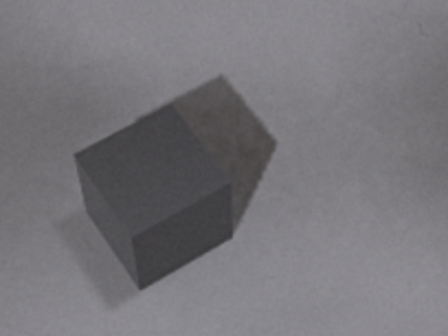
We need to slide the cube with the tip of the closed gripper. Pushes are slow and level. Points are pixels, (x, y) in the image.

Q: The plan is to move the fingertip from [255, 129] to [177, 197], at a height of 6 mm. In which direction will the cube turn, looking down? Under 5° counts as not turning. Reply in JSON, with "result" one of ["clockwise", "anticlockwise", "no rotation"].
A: {"result": "no rotation"}
